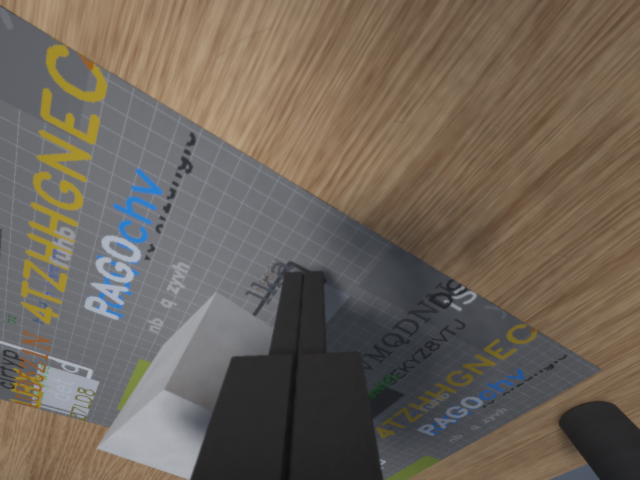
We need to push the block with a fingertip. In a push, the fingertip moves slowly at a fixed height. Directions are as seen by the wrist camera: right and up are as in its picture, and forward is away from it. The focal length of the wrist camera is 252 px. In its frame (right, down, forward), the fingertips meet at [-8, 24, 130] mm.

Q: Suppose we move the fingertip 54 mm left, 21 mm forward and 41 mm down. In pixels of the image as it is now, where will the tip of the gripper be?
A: [217, 348]

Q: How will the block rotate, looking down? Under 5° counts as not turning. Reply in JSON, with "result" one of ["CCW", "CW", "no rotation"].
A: {"result": "CCW"}

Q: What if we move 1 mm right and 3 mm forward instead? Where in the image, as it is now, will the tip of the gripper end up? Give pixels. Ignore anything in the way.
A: [306, 285]
